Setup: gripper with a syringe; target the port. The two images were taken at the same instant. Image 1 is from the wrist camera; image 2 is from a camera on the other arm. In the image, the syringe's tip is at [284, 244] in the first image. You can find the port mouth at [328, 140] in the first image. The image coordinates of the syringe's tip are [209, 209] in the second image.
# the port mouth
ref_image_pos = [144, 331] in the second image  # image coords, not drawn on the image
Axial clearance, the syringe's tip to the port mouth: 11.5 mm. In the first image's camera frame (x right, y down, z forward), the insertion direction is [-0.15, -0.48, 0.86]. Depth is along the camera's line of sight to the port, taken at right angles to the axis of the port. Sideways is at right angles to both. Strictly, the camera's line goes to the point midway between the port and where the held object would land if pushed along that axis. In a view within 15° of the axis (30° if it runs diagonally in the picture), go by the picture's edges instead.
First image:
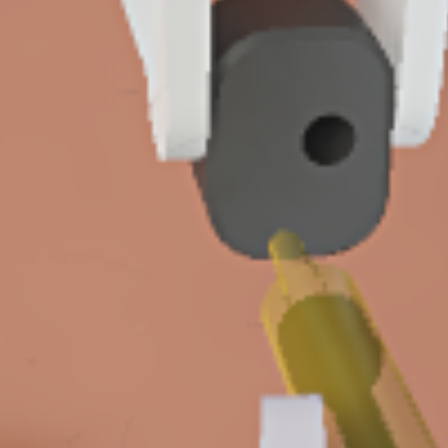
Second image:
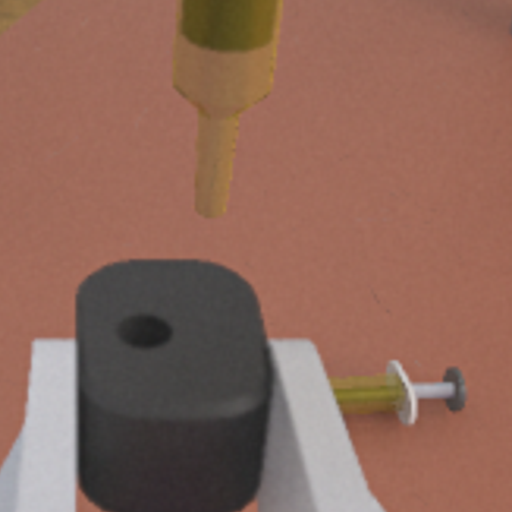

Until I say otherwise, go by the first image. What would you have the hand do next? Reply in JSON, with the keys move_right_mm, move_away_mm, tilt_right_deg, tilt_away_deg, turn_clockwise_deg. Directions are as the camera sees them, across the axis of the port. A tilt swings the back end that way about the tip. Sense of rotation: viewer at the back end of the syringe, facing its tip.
{"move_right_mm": 9.3, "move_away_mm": -3.3, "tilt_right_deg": 0, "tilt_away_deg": 2, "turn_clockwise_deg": 0}

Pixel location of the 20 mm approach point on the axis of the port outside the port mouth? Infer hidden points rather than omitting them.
[370, 216]

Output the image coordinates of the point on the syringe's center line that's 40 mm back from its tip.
[367, 438]

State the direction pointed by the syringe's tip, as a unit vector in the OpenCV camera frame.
[-0.14, -0.45, 0.88]

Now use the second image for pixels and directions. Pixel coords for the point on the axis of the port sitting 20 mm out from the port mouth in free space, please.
[151, 172]

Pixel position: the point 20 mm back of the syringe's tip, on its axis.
[225, 39]

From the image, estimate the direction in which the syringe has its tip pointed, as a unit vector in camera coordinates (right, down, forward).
[-0.01, 0.80, 0.60]

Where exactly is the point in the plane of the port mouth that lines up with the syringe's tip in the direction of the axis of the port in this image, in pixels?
[202, 294]

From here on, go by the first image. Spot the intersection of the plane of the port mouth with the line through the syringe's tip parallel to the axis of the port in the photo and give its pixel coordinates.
[265, 200]
